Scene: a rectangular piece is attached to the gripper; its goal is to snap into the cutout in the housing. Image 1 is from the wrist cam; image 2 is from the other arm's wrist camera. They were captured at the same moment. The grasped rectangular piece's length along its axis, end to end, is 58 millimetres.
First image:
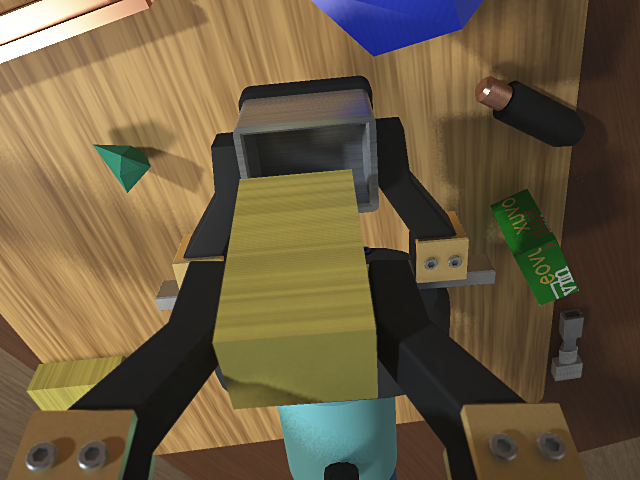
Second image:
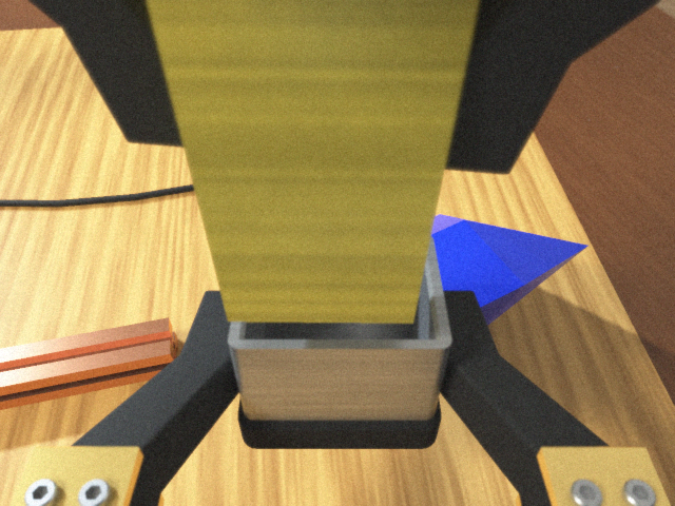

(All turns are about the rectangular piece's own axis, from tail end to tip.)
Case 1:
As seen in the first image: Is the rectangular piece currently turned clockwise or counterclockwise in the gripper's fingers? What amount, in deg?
6° counterclockwise

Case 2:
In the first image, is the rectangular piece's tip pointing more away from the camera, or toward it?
away

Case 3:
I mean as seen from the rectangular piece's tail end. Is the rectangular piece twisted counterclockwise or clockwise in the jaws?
counterclockwise

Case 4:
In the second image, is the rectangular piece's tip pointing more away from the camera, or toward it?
away
